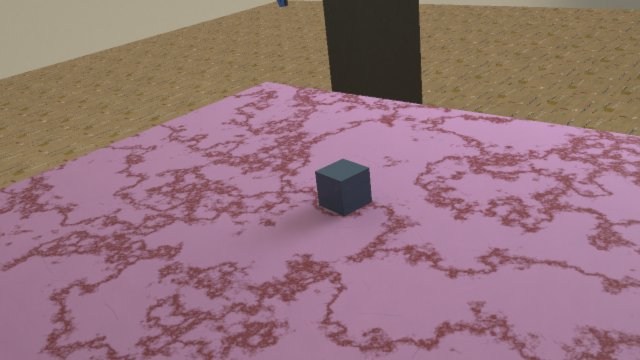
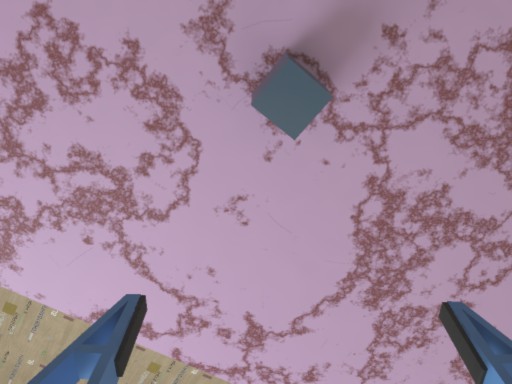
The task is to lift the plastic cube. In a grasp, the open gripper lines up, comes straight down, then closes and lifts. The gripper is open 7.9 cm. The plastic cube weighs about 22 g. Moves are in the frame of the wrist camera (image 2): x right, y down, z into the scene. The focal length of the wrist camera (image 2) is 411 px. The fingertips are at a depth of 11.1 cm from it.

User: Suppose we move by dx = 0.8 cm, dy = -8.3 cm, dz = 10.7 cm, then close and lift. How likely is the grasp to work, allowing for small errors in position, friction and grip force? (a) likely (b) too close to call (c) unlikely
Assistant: a
